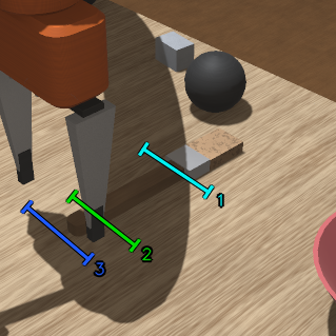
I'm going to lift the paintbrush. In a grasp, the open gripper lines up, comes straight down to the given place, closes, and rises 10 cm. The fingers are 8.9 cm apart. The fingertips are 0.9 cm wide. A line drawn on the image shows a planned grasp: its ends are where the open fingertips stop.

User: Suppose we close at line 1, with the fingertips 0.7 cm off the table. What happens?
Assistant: It's held firmly, and lifts cleanly.
